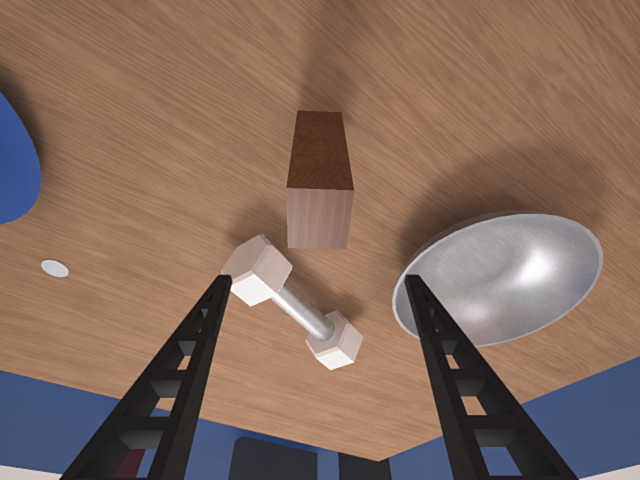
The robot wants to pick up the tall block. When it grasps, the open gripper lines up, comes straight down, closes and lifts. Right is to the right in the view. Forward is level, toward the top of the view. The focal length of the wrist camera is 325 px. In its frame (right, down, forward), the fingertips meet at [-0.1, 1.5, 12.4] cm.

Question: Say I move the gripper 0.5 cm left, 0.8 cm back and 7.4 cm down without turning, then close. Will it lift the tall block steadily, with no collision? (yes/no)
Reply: yes

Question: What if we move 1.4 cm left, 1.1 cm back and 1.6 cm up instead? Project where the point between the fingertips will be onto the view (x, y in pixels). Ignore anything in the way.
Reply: [279, 330]

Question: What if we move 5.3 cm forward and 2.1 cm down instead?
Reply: [317, 119]

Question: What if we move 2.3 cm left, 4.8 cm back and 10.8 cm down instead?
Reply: [286, 214]

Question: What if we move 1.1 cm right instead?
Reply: [348, 278]

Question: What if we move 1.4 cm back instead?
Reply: [318, 301]

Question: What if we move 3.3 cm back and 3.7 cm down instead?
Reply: [318, 269]

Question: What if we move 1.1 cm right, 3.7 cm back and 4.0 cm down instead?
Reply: [339, 270]

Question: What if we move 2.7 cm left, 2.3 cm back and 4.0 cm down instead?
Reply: [266, 252]
